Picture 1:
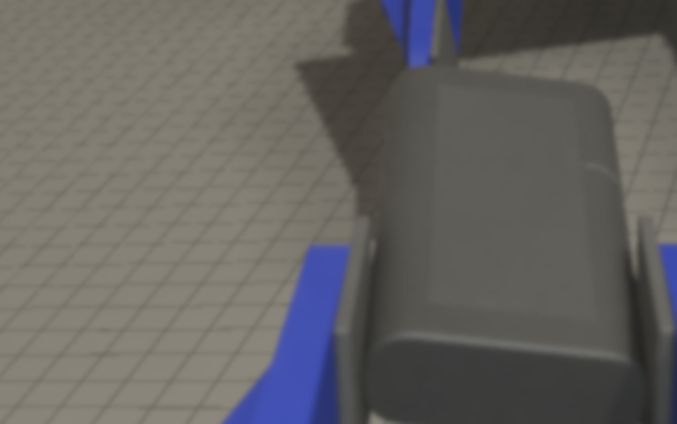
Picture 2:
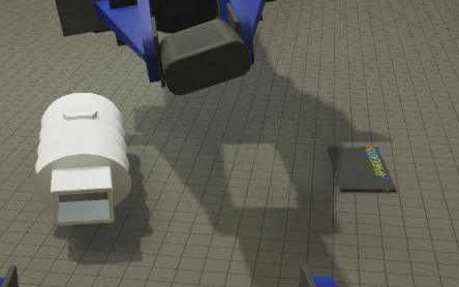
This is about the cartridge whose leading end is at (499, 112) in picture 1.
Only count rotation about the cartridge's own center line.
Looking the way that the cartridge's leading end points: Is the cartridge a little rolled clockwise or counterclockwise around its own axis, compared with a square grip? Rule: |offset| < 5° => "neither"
Clockwise

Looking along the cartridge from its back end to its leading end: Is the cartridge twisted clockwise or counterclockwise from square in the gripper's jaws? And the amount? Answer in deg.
8° clockwise

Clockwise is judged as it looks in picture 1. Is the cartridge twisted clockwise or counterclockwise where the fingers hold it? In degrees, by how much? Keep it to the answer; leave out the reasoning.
8° clockwise
